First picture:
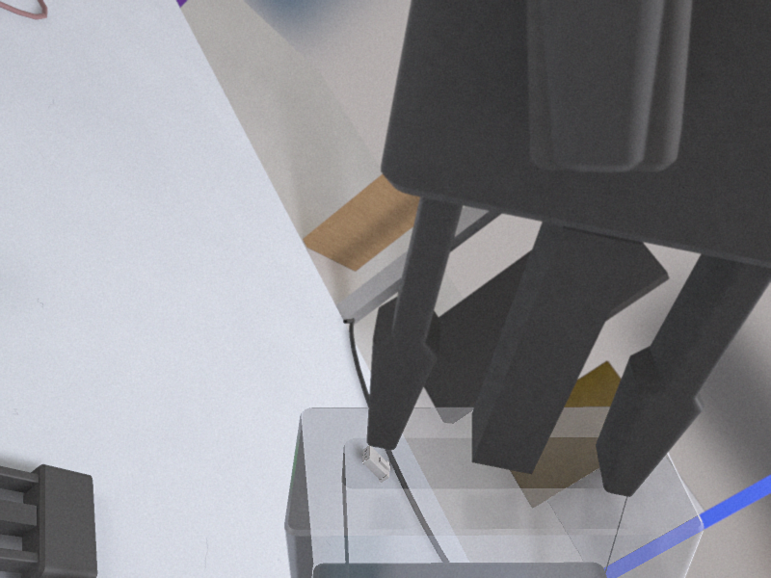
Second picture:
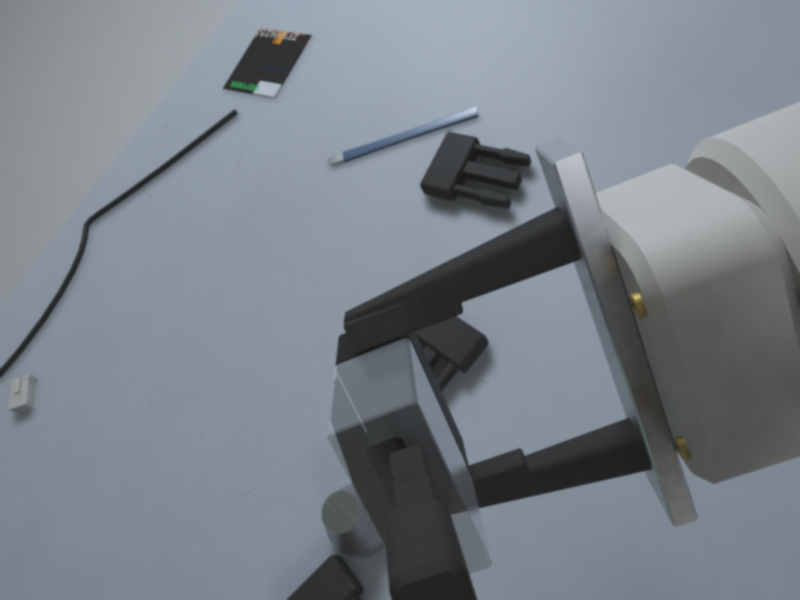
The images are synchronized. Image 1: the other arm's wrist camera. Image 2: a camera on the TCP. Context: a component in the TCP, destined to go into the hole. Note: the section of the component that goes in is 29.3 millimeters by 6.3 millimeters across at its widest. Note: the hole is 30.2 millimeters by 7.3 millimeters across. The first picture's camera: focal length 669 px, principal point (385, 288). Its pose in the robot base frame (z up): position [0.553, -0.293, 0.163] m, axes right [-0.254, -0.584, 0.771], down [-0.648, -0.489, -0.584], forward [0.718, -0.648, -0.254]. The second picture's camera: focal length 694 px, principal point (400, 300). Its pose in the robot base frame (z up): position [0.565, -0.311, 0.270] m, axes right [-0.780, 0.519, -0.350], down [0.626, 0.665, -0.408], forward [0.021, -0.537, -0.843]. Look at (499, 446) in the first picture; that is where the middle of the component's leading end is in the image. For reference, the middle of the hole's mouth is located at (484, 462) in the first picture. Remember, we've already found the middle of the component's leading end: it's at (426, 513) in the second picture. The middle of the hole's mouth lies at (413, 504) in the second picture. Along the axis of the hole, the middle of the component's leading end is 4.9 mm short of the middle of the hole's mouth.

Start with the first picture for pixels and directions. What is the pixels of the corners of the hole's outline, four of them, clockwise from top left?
(344, 437), (615, 437), (636, 488), (341, 489)
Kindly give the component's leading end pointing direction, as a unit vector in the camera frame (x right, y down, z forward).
[-0.17, 0.78, 0.60]
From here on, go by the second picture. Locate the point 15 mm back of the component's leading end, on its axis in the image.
(435, 557)
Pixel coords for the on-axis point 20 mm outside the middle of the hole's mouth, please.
(420, 581)
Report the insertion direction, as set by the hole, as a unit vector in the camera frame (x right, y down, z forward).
[-0.04, -0.35, 0.94]
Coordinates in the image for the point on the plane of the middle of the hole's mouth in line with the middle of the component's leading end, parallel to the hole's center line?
(424, 496)
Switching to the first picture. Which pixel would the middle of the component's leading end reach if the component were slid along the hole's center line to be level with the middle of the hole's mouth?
(494, 480)
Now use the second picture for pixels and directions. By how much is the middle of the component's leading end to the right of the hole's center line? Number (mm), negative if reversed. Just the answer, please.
2.2
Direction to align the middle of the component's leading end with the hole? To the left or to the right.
Left
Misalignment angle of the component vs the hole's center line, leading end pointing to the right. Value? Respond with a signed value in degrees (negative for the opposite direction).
-2
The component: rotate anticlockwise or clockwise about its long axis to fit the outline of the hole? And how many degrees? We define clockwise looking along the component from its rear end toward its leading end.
Anticlockwise, 6°
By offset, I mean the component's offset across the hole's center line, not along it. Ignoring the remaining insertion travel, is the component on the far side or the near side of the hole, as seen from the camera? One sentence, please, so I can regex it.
It is on the near side.
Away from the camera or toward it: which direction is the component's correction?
Away from the camera.
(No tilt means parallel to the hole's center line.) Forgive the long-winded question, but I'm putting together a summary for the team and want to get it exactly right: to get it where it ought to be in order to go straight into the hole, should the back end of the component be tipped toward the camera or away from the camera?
Away
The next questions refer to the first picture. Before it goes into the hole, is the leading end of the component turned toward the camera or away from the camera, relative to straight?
away
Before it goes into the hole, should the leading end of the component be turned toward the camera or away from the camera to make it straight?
toward
